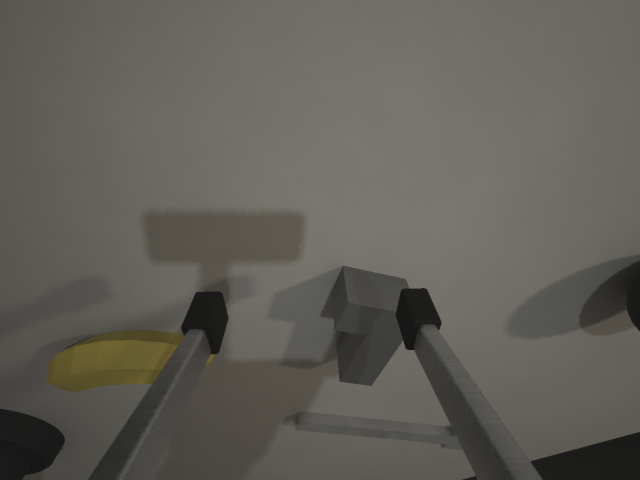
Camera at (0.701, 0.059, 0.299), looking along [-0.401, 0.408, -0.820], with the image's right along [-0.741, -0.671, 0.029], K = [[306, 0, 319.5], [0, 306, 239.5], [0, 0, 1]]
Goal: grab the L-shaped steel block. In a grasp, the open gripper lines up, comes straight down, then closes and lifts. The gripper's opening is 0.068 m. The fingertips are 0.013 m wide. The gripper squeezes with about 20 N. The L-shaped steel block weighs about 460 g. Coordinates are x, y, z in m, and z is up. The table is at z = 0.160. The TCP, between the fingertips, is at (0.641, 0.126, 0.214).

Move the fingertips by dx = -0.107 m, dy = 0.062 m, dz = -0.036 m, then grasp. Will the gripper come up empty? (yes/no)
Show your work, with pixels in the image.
Open fingertips: (319, 381) and (414, 379)
Their height above the table: 0.018 m
Way in: clear.
Between the pads: nothing. They close 0.006 m to the side of it.
Answer: yes

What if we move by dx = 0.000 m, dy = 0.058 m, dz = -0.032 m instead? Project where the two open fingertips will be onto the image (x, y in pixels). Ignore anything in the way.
(182, 317) and (304, 315)

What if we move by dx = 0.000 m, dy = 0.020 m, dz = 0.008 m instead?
(193, 347) and (363, 343)

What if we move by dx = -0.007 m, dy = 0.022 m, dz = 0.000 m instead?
(212, 339) and (369, 336)

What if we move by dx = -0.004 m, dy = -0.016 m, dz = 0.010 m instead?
(252, 308) and (444, 304)

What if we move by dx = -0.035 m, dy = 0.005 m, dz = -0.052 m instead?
(292, 271) and (408, 269)

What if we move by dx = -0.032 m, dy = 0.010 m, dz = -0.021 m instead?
(279, 313) and (412, 311)
